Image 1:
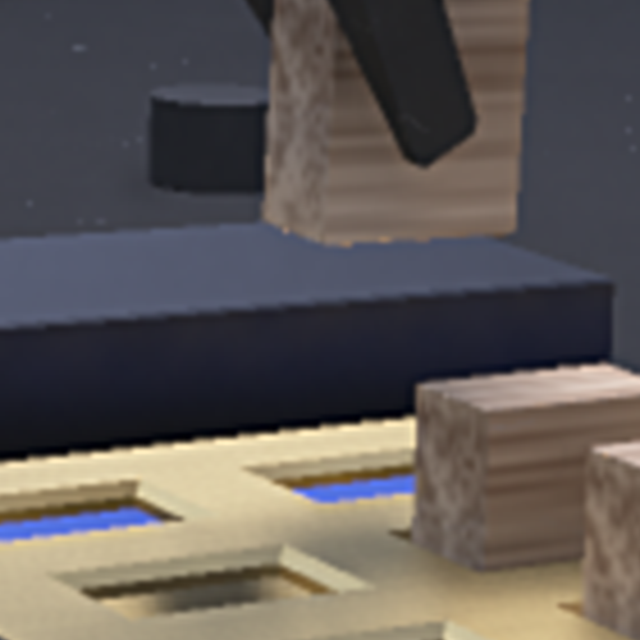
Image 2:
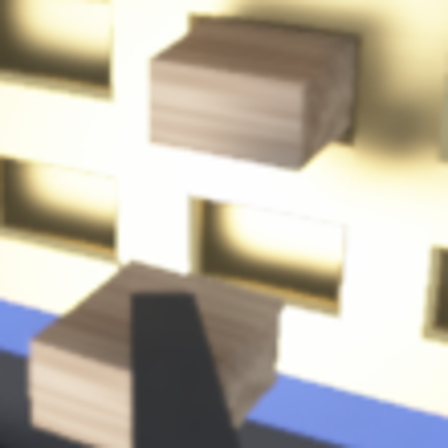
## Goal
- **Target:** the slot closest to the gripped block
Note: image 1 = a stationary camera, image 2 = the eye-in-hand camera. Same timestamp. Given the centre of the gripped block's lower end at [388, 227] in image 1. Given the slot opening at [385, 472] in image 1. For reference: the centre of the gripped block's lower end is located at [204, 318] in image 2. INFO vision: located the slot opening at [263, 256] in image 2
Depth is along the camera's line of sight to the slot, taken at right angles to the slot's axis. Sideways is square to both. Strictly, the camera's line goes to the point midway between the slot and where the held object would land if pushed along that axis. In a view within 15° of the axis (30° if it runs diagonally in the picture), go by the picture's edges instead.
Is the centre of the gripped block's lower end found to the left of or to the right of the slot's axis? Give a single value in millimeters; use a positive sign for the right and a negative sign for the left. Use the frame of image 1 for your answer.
-1
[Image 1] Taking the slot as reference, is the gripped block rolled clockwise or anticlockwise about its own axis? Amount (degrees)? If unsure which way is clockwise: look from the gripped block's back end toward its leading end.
Clockwise, 1.8°
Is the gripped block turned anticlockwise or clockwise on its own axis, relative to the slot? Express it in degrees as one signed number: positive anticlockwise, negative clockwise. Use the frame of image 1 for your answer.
-1.8
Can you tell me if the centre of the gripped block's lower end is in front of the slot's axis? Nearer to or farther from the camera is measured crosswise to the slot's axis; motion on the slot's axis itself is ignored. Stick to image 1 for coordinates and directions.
Yes
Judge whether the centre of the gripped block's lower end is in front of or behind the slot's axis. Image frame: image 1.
In front
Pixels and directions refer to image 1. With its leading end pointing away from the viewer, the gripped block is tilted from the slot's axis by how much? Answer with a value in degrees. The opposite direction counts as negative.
0.5
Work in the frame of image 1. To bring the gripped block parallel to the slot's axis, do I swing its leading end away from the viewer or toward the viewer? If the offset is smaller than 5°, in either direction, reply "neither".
neither
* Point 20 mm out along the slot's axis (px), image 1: [391, 308]
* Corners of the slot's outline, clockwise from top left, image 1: [256, 469], [443, 447], [515, 476], [325, 499]
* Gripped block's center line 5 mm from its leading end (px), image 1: [391, 185]
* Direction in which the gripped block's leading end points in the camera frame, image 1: [-0.04, 0.99, 0.14]
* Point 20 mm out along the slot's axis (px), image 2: [212, 308]
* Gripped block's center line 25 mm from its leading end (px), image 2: [122, 396]
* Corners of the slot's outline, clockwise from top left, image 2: [194, 200], [339, 231], [334, 311], [194, 278]
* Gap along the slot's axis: 31 mm
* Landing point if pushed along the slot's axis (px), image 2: [286, 234]
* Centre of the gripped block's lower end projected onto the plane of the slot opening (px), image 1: [380, 485]
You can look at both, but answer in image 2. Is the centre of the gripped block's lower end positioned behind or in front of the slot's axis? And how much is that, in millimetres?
In front, 6 mm
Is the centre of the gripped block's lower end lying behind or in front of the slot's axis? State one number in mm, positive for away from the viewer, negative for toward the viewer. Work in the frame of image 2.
-6
